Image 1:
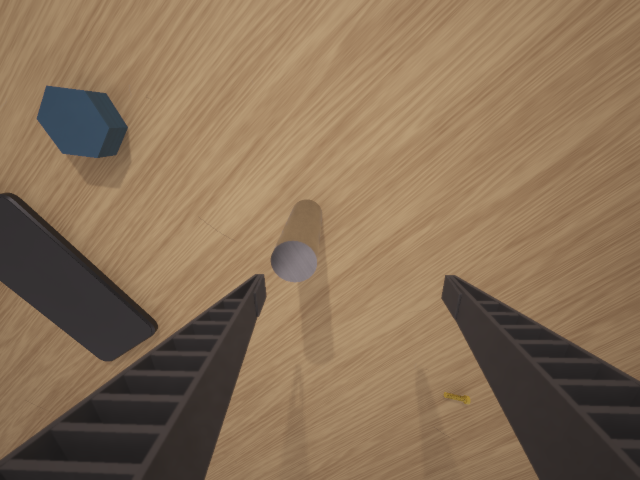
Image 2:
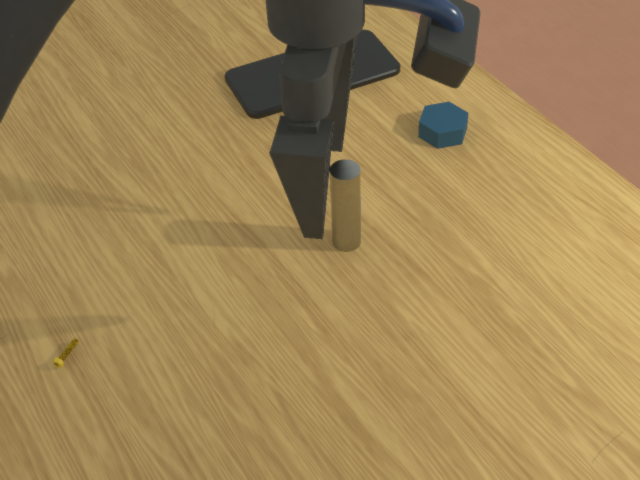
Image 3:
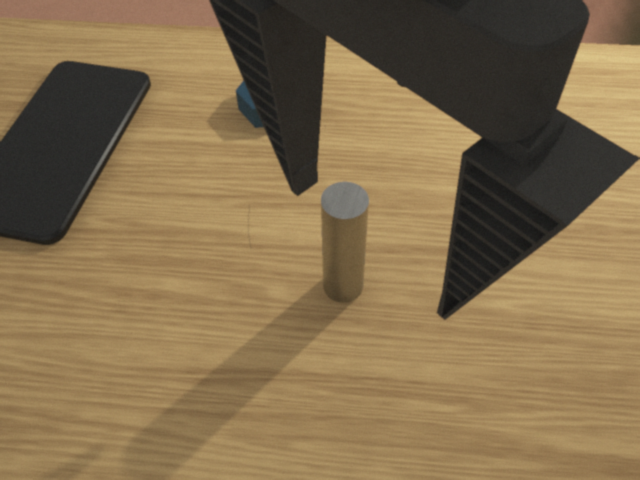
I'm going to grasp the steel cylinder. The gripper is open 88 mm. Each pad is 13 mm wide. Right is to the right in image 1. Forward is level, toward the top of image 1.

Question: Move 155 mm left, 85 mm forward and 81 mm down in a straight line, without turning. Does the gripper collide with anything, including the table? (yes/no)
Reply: yes
